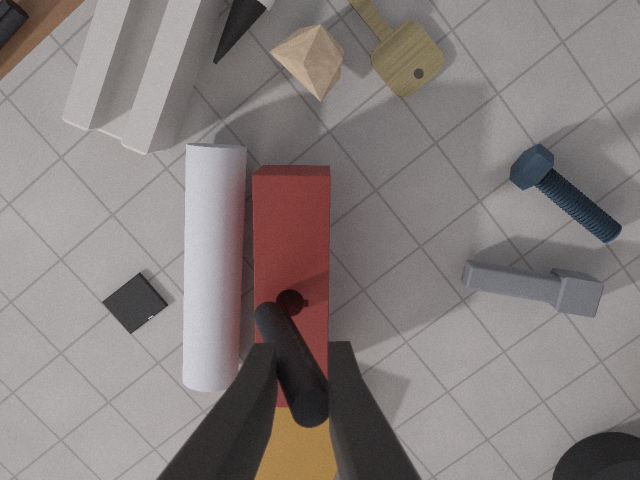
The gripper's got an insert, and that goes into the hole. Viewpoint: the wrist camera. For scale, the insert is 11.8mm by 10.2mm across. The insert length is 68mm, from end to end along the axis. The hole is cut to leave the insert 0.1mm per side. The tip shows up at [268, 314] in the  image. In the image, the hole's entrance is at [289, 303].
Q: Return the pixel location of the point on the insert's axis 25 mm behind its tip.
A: [280, 341]

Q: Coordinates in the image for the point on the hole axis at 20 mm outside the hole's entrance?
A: [286, 322]

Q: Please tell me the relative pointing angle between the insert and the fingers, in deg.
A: 14.7

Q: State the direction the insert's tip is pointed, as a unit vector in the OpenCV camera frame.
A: [-0.24, -0.22, 0.95]

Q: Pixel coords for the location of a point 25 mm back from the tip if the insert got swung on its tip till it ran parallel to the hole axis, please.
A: [260, 342]

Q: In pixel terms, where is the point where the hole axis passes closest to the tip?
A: [288, 307]

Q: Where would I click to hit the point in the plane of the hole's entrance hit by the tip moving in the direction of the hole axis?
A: [269, 310]

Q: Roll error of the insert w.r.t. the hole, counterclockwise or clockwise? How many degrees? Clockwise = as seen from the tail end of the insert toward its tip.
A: 2.0 degrees counterclockwise

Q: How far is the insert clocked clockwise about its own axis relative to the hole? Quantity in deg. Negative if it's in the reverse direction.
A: -2.0

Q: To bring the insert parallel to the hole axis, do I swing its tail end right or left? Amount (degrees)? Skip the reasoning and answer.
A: 14.2 degrees left

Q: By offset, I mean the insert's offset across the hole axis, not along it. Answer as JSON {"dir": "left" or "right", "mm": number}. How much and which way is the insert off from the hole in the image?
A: {"dir": "left", "mm": 6.5}

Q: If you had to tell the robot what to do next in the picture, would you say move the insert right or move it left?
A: I'd say move it right.

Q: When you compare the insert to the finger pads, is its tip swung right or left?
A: Left

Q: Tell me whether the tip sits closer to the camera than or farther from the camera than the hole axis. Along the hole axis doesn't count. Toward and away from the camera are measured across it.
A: Farther

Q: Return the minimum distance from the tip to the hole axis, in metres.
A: 0.0079
